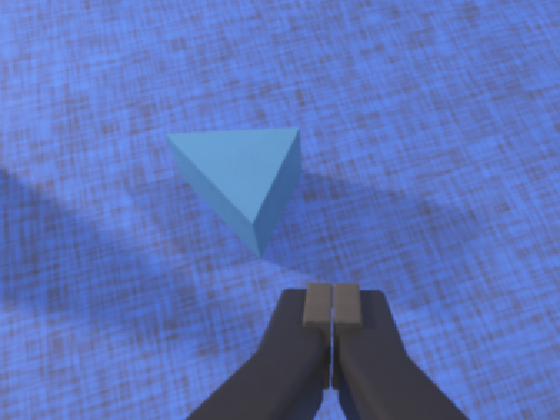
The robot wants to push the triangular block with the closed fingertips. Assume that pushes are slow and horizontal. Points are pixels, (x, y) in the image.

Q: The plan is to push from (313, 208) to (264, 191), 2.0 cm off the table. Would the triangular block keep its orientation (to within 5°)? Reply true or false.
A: true
